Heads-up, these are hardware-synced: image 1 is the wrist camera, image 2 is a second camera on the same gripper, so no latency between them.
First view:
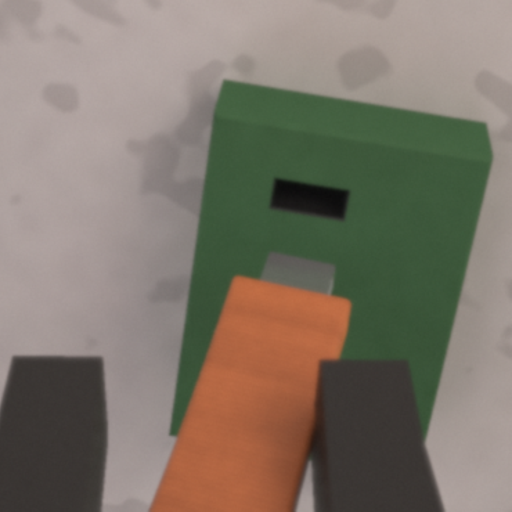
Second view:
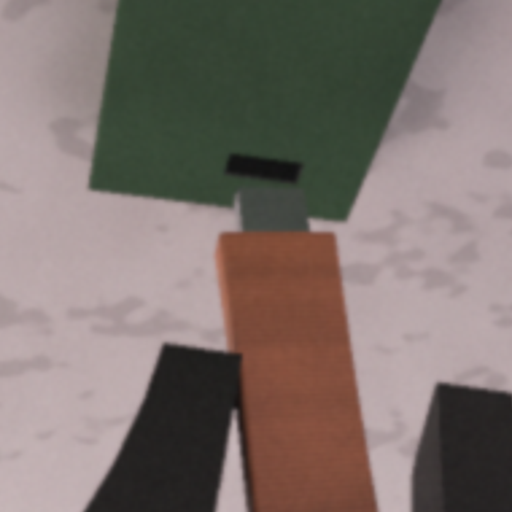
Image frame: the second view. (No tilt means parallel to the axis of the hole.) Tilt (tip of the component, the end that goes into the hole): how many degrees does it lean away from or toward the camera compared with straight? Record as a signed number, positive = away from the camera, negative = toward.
2°

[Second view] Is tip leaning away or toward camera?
away

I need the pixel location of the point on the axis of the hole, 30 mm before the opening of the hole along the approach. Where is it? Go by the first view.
(285, 440)

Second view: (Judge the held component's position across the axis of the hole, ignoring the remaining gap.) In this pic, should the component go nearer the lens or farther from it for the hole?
Farther

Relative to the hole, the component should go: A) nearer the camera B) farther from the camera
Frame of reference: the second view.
B

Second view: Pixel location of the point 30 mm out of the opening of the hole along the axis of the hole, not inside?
(253, 496)

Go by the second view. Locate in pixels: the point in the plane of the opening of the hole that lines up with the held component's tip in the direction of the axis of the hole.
(270, 145)

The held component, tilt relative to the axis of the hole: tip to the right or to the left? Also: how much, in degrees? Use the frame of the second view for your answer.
7° left

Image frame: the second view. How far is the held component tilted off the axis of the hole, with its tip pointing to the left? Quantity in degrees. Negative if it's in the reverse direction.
+7

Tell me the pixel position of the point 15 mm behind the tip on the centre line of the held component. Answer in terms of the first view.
(263, 388)

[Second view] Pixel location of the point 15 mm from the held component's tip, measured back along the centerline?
(290, 349)

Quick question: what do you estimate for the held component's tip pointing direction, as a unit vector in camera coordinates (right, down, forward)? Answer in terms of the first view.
[0.22, -0.38, 0.90]

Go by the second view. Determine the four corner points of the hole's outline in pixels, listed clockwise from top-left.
(231, 154), (302, 164), (295, 183), (225, 174)

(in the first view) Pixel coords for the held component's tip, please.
(301, 268)

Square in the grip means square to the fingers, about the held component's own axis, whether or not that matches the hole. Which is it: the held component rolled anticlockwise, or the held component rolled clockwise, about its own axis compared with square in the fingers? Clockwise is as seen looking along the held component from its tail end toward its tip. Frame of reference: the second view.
Clockwise

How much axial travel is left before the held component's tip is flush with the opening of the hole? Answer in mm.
5.4 mm

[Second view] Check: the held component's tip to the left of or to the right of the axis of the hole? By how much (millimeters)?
0.5 mm right

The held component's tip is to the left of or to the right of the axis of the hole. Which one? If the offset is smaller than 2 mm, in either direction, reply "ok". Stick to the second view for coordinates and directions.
ok

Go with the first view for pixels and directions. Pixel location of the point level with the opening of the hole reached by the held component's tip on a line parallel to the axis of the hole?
(305, 233)

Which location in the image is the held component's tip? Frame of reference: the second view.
(268, 195)

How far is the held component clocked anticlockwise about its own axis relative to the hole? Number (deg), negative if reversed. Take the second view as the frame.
+2

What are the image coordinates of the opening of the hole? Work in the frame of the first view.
(309, 199)

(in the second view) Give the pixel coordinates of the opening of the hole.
(263, 169)

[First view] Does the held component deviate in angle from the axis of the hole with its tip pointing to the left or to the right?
Right

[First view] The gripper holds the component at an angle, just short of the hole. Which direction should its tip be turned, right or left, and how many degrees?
Left, 7 degrees
